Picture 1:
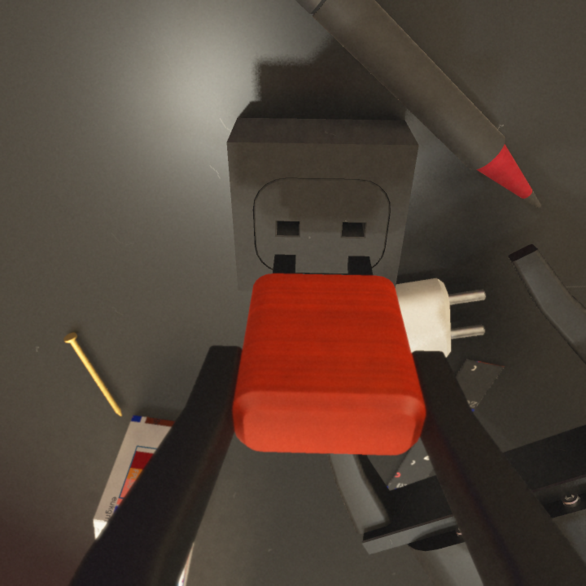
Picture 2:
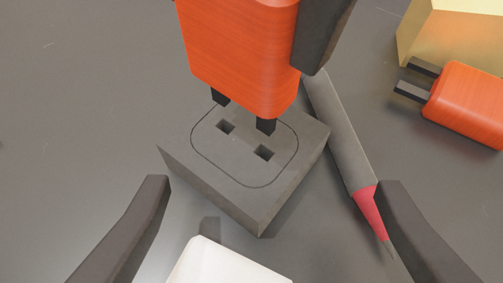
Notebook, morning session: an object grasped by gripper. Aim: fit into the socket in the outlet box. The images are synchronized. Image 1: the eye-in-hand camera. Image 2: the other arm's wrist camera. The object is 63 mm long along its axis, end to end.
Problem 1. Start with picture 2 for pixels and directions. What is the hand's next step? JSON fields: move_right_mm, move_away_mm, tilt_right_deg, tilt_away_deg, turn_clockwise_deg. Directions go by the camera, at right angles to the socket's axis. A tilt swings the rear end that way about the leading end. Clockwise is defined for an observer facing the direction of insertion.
{"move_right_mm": 0.2, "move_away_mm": 0.2, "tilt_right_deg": 0, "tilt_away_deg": 0, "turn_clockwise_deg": 0}
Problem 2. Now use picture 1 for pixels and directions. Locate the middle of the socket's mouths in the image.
(320,229)
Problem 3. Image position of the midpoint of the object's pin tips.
(321,260)
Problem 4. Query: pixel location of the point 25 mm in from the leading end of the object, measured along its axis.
(323,311)
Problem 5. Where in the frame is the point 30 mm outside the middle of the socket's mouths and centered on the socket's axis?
(322,280)
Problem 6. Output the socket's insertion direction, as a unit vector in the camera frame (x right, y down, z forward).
[0.03, -0.59, 0.81]
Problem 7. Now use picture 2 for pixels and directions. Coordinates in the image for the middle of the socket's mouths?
(244,138)
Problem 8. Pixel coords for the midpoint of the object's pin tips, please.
(243,115)
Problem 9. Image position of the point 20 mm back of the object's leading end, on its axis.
(242,81)
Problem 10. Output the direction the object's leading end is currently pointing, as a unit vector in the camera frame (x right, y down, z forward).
[0.00, 0.51, 0.86]
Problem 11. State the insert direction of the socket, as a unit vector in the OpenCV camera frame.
[0.00, 0.51, 0.86]
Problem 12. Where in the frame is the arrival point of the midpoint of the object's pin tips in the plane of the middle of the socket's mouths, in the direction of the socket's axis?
(243,139)
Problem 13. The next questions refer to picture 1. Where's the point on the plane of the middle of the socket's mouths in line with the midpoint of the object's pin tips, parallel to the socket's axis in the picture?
(320,230)
